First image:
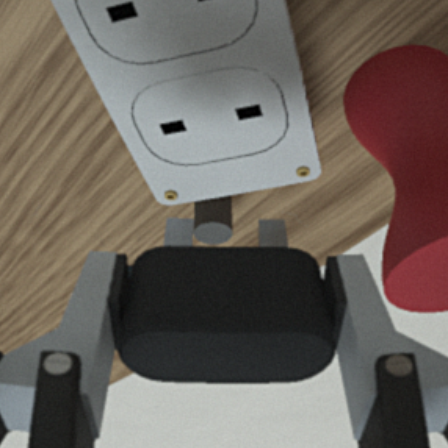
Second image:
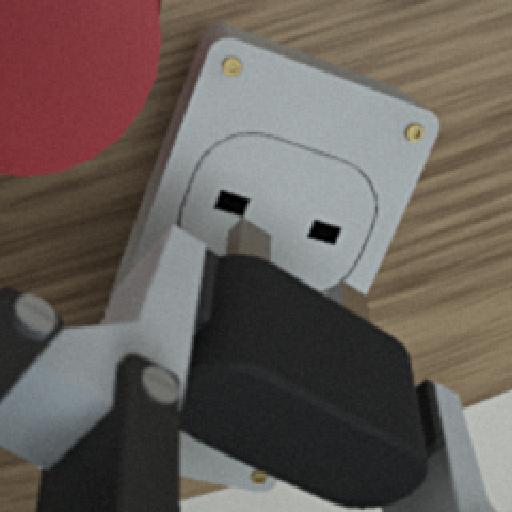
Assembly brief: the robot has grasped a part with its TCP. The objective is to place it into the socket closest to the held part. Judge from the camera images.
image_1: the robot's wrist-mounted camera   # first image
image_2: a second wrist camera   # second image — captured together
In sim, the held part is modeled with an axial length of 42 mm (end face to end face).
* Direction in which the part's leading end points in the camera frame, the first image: [-0.01, -0.45, 0.89]
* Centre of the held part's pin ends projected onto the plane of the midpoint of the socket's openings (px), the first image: [224, 127]
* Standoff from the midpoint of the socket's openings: 33.7 mm
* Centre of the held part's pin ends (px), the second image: [299, 263]
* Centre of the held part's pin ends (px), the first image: [225, 224]
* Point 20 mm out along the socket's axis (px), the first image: [210, 173]
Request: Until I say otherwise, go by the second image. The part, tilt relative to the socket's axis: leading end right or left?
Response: Right
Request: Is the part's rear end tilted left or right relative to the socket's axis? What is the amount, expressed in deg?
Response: Left, 13 degrees
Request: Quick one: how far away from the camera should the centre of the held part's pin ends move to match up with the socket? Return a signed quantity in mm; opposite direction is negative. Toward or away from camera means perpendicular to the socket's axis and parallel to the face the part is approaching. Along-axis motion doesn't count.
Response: +4.8
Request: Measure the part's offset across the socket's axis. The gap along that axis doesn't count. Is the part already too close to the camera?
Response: Yes
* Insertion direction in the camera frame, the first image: [-0.02, -0.67, 0.74]
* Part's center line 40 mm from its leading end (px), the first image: [227, 352]
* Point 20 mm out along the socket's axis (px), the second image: [293, 255]
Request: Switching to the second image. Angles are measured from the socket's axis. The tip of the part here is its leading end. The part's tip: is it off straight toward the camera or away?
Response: Toward, by 9°.
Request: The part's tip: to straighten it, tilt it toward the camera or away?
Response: Away, by 9°.
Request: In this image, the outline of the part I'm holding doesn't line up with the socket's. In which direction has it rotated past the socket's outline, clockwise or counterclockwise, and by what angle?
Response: Clockwise, 16°.
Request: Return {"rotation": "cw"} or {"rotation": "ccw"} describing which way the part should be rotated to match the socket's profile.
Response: {"rotation": "ccw"}
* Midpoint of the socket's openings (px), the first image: [210, 120]
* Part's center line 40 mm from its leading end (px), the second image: [302, 438]
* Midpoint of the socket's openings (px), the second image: [279, 218]
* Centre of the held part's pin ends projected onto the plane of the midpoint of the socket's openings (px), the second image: [273, 198]
